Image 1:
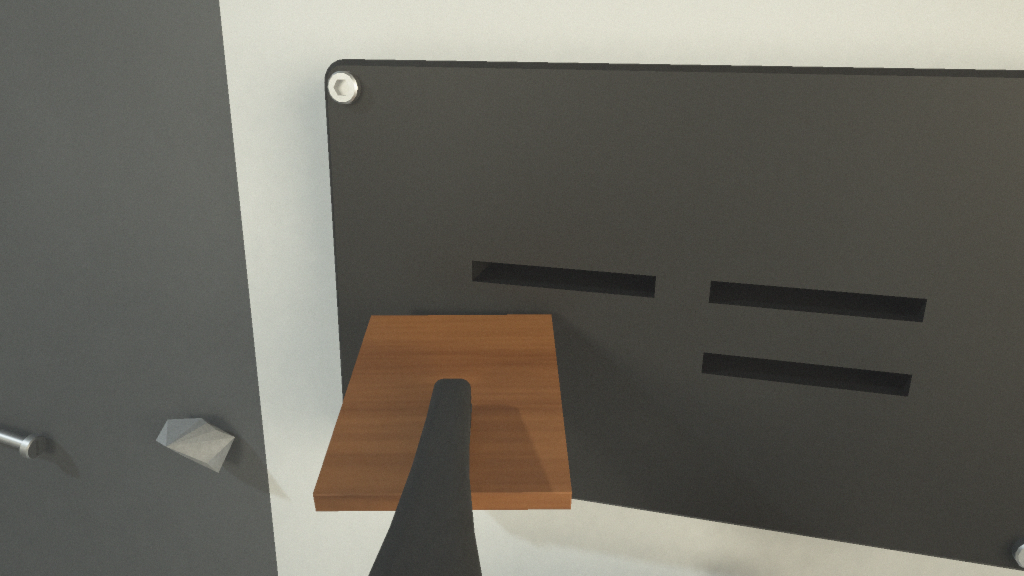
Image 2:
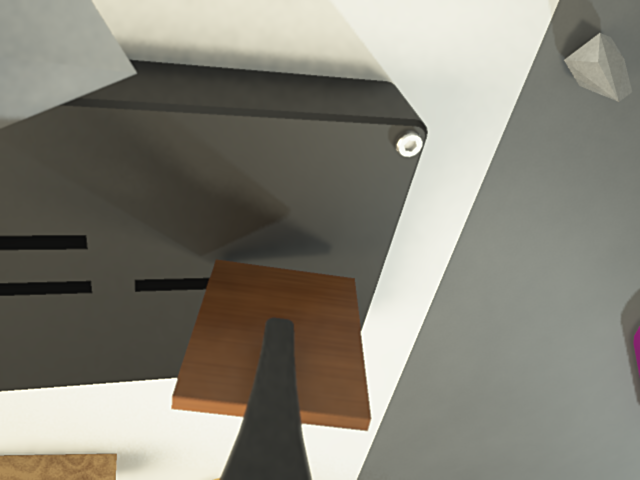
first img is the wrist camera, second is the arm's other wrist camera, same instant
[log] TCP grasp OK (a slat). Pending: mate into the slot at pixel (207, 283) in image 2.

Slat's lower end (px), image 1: x=461, y=321
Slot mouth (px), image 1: x=560, y=278
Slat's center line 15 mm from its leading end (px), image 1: x=457, y=363
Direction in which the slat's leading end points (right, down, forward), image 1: [-0.01, -0.46, 0.89]
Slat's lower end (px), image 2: x=285, y=273
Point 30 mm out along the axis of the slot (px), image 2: x=217, y=374
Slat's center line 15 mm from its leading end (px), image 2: x=282, y=306
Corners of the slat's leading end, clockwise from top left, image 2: x=215, y=258, x=354, y=277, x=352, y=288, x=214, y=270
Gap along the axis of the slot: 6 mm
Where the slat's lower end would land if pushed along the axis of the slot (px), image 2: x=280, y=257
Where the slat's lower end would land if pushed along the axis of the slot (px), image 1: x=471, y=311
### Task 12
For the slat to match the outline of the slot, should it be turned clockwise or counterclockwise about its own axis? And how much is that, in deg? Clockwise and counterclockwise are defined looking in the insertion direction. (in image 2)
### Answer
0 degrees
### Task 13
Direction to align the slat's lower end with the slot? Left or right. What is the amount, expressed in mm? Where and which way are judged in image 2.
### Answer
Left, 21 mm
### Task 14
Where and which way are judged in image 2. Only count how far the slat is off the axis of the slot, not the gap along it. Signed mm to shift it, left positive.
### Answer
21 mm
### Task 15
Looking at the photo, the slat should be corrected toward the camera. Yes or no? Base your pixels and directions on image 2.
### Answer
No
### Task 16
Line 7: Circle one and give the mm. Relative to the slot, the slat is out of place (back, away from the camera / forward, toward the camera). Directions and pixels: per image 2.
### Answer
Forward, toward the camera, 4 mm
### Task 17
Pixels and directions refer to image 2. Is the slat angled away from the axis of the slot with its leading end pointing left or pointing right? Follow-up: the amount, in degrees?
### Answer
Right, 12 degrees
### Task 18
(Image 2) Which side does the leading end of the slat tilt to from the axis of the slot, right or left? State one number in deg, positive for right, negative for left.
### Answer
12
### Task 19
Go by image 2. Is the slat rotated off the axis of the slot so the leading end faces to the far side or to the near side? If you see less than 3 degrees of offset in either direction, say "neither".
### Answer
Far side
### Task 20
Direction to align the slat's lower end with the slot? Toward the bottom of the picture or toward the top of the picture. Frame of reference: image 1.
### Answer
Up
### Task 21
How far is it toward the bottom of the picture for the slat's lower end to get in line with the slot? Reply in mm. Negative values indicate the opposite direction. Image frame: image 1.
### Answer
-9
